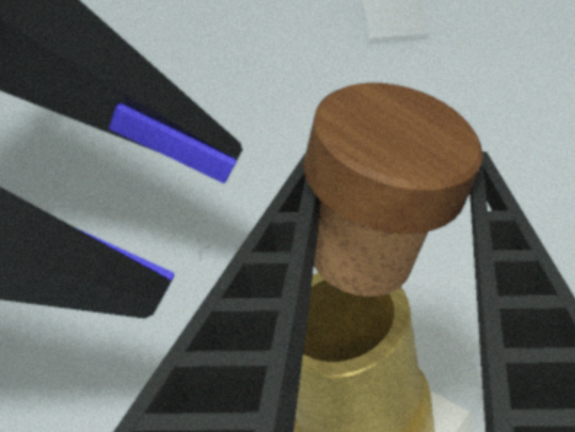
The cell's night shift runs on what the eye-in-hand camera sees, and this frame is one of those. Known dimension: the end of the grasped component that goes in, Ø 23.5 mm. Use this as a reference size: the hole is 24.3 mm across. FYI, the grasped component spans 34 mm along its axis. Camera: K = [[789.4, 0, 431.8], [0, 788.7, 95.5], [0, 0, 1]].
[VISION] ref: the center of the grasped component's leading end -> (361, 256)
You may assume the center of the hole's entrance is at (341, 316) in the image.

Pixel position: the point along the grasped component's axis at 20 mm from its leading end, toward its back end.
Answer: (383, 184)
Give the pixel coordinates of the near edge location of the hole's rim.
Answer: (349, 360)
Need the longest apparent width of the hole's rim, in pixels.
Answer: 109
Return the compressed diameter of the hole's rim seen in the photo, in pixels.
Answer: 84
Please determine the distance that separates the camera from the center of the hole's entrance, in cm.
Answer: 18.7 cm
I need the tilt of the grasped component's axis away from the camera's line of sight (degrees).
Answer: 47
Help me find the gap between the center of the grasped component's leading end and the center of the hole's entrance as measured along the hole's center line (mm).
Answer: 19.5
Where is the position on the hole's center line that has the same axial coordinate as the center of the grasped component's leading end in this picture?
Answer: (327, 256)
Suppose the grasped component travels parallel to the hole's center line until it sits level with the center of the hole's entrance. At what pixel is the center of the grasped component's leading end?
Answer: (372, 316)
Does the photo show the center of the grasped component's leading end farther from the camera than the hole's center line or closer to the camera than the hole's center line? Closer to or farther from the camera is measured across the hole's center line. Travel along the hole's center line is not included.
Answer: Closer
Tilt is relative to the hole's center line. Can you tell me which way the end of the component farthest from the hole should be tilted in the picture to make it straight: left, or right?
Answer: Left
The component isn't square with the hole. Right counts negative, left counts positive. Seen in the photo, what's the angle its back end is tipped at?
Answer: -20°
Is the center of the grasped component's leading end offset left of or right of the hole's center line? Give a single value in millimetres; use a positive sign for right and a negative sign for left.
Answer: 6.9
